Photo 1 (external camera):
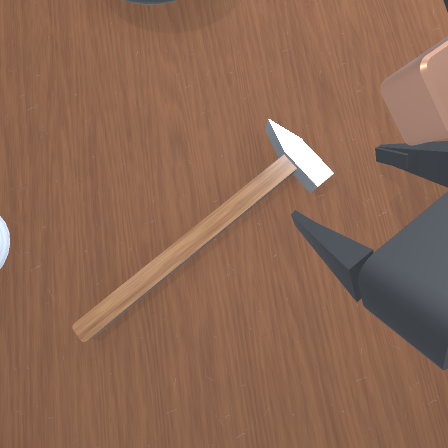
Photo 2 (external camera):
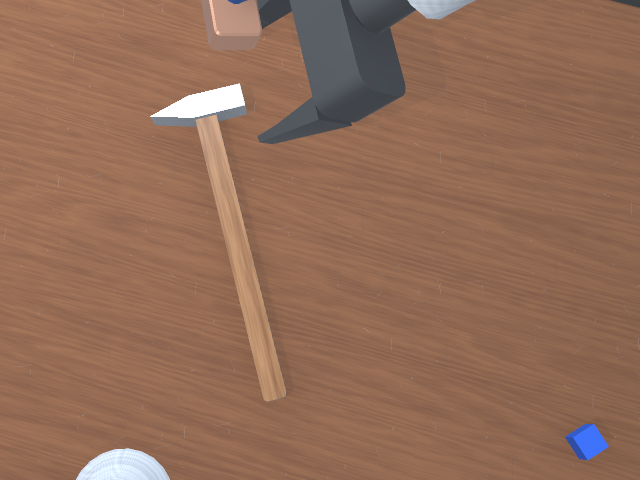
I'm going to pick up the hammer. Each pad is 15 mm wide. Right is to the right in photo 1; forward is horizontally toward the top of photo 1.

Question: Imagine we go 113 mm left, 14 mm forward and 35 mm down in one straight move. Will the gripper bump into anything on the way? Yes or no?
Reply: Yes
